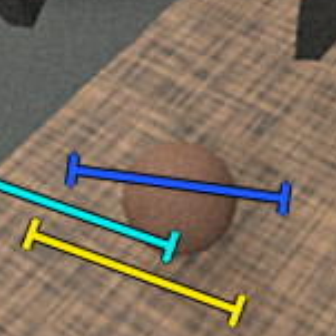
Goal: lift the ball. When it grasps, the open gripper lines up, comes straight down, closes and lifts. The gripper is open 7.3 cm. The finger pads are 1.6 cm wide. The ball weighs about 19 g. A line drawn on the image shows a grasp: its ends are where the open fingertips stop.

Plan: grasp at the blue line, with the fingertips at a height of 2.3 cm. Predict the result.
It's held firmly, and lifts cleanly.
